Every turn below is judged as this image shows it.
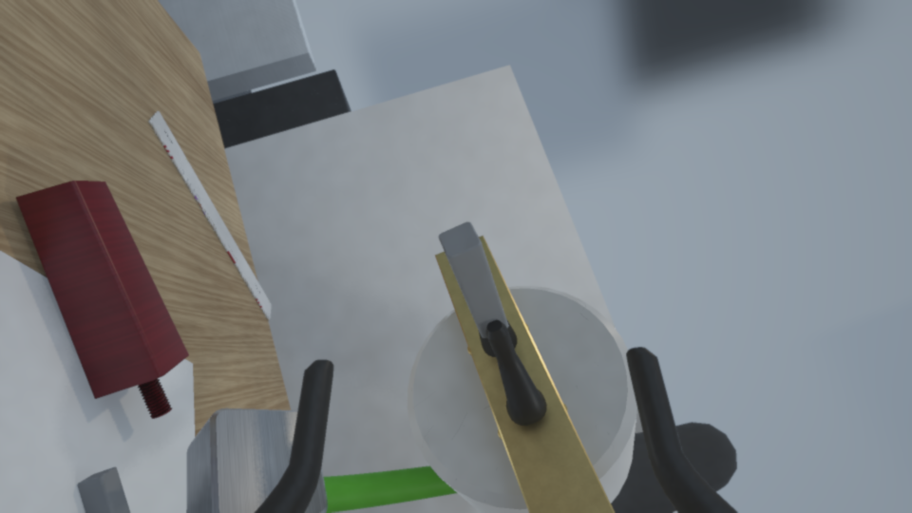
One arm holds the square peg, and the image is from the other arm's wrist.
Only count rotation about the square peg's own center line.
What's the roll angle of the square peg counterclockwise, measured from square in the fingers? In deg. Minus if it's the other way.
2

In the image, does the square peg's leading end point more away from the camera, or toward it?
Toward
